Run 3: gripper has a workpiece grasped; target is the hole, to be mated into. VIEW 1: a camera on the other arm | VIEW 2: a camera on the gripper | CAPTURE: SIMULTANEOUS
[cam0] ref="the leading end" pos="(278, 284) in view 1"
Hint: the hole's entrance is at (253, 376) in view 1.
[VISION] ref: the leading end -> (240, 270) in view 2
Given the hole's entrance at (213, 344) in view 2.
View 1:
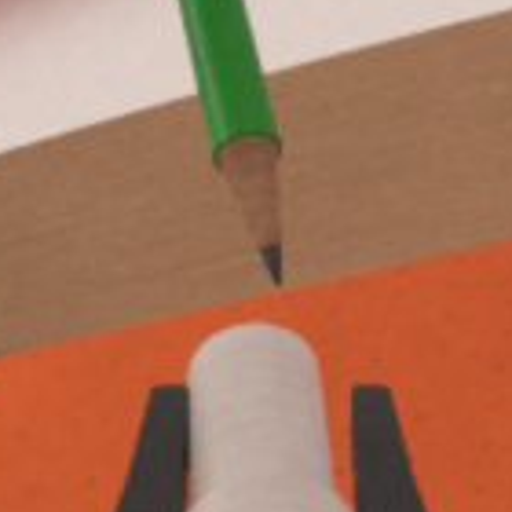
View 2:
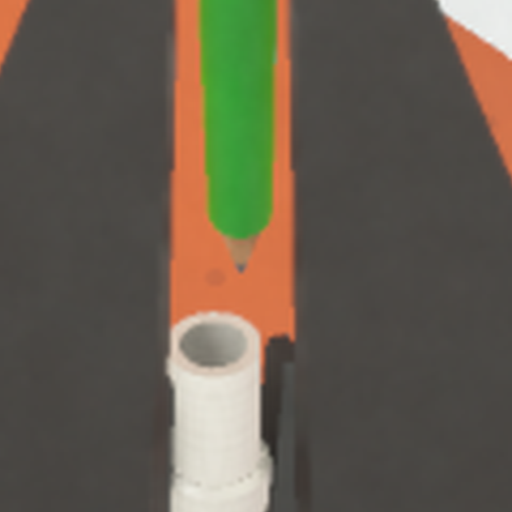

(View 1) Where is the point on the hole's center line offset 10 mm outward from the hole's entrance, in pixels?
(248, 318)

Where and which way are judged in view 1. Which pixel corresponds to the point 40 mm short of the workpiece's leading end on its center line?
(214, 17)

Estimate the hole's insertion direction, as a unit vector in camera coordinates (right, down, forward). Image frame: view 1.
[0.06, 0.67, -0.74]

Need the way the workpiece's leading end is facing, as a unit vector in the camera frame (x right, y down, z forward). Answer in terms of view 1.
[0.19, 0.88, -0.43]

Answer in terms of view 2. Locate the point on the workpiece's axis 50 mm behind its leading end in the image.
(238, 74)

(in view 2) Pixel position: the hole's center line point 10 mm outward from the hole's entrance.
(212, 291)

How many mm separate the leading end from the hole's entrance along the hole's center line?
14 mm

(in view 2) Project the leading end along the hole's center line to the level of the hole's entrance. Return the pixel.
(240, 345)

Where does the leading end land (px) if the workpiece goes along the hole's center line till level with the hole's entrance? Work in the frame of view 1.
(288, 363)

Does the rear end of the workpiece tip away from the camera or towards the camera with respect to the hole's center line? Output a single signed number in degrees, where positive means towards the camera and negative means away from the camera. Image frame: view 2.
23

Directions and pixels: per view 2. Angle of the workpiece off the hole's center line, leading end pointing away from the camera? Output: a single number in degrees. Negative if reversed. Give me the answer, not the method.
23

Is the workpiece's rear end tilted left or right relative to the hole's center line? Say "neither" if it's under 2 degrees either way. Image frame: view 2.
neither

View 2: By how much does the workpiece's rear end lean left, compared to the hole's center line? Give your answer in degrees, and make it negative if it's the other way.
0

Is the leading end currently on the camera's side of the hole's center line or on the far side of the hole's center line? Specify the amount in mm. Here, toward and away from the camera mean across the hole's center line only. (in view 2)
0 mm

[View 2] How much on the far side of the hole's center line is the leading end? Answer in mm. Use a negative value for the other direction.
0
